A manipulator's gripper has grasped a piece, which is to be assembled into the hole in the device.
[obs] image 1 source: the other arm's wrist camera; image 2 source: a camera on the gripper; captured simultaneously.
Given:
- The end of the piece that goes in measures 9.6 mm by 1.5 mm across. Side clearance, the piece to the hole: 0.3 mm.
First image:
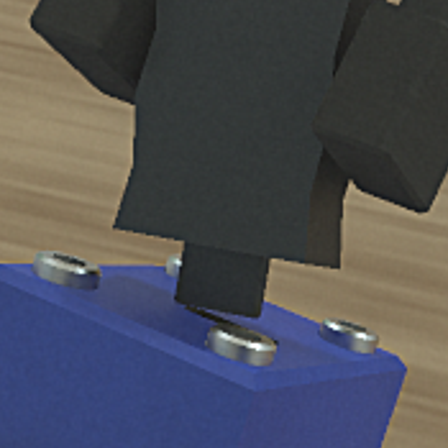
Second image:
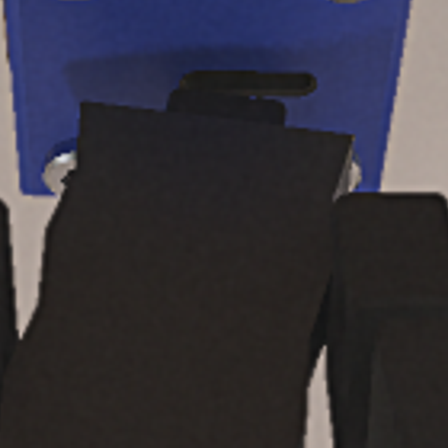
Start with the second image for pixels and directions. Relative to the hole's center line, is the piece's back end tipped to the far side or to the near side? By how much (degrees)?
4 degrees to the near side
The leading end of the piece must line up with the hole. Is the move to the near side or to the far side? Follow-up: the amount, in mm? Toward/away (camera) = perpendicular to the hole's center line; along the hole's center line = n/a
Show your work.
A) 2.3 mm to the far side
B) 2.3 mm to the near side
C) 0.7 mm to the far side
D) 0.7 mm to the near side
The second image: tip at (228, 100), hole at (248, 84)
The first image: tip at (216, 310), hole at (231, 325)
Let g be the gap along the axis, d the offset away from the second image's camera, and s the offset to the right in the second image
s ≈ -1.6 mm
In the second image it looks 1.2 mm out along the axis: 0.74 g + 0.68 d = 1.2
In the first image it looks 1.0 mm out along the axis: 0.98 g - 0.18 d - 0.08 s = 1.0
Solving: g = 1.0 mm, d = 0.7 mm
=> D
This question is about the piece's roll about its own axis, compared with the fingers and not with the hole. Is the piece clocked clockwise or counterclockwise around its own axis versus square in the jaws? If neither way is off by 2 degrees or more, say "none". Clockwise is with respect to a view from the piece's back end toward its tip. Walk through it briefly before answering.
Across its tip, its midline runs from (173, 93) to (283, 107)
Square in the fingers, that would run from (173, 94) to (283, 107)
So it's rolled about 0°
=> none
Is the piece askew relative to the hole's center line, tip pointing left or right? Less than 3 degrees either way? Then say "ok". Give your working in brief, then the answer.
Tip at (228, 100)
30 mm back along its center line: (163, 395)
If it were straight, that would be at (238, 415)
The difference has a component of 73.8 px left
At about 13.94 px/mm, that's 73.8 / 13.94 = 5.3 mm
Its back end leans asin(5.3 / 30) = 10° that way, so its tip points right
=> Right
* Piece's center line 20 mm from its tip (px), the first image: (250, 113)
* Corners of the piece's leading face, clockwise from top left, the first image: (173, 302), (181, 303), (259, 318), (253, 318)
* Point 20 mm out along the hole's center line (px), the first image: (291, 135)
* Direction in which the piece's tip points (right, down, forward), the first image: [-0.18, 0.98, 0.04]
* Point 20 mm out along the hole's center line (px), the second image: (256, 285)
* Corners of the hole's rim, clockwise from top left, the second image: (185, 74), (312, 75), (310, 93), (185, 92)
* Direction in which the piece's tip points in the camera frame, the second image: [0.17, -0.82, 0.55]
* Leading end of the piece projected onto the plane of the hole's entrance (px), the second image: (228, 91)
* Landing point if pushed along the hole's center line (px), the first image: (213, 319)
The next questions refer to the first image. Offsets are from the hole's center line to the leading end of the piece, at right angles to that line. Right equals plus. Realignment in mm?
1.8 mm
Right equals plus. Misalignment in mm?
-1.8 mm
